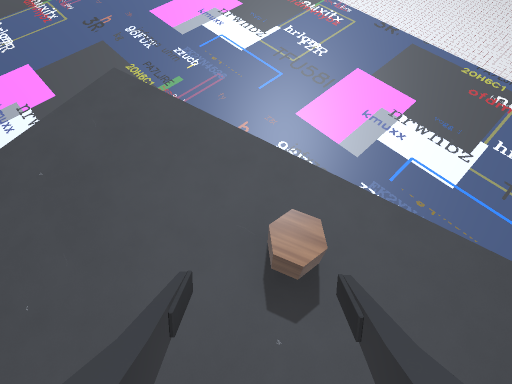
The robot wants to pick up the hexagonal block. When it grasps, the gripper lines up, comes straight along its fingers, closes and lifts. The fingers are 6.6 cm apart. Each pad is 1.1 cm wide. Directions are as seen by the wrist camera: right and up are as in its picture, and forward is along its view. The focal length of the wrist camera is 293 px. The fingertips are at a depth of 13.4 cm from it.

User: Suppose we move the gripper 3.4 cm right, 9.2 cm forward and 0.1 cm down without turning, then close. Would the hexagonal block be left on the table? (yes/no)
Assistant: no

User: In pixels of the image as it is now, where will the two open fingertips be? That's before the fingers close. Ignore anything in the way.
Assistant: [262, 246] and [347, 247]
